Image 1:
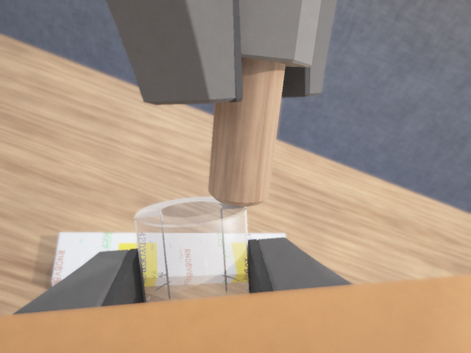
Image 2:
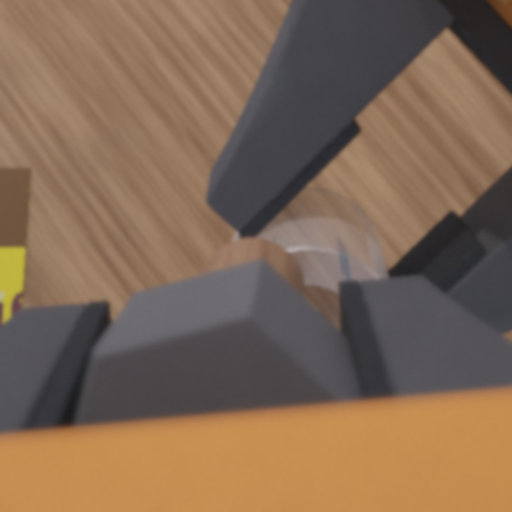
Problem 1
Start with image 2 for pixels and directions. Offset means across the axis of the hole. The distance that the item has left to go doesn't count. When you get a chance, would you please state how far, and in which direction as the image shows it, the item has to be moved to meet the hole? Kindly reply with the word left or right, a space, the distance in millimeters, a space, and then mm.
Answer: right 7.8 mm
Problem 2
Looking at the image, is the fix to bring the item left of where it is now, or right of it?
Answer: The fix is to bring it right.
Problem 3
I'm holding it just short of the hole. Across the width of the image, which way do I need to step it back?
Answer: To the right.
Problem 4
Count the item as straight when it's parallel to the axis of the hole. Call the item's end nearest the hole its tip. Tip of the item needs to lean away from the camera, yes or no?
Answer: No
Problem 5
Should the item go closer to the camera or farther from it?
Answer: Farther
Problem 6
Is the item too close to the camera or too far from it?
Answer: Too close
